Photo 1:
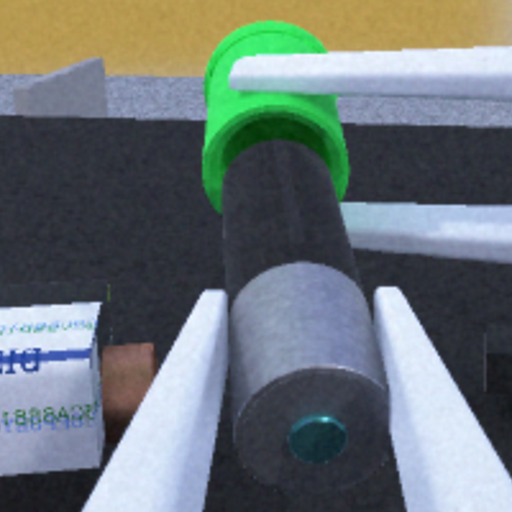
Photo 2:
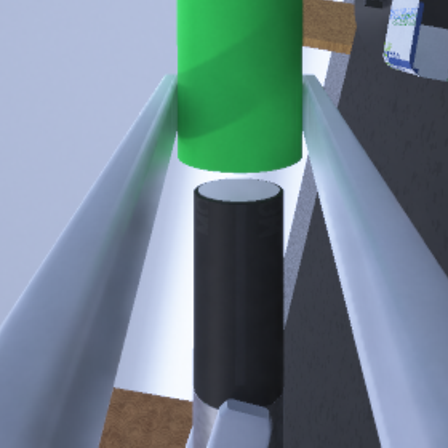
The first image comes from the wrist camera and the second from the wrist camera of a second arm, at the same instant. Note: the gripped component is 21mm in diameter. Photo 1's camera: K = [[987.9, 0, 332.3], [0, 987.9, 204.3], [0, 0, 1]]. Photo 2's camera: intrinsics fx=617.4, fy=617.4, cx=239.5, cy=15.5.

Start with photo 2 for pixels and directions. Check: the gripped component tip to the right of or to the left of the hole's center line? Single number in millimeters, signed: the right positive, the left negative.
0
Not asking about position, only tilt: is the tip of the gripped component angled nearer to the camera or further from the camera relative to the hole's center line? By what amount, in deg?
Further, 3°
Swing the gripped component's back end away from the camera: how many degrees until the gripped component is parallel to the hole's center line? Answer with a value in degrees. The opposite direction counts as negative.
+3
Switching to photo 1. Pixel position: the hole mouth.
(276,173)
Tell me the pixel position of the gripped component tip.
(277,190)
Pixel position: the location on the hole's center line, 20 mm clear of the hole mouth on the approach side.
(278,221)
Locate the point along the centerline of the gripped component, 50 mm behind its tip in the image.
(302,343)
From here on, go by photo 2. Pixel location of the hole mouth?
(240,154)
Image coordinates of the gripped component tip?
(238,189)
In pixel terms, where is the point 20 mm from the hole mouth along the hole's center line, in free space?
(240,239)
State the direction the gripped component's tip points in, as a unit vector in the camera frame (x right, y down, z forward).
[0.00, -1.00, 0.00]
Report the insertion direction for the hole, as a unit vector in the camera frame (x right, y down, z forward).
[0.00, -1.00, -0.05]
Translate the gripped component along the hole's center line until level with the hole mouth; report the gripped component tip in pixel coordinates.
(238,154)
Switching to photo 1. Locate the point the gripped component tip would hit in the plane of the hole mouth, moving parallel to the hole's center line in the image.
(276,171)
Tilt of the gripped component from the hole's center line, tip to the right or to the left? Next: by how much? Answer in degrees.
Left, 3°
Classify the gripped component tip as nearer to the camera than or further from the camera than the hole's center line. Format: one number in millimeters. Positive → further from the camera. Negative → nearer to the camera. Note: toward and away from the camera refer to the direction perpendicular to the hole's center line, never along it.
0
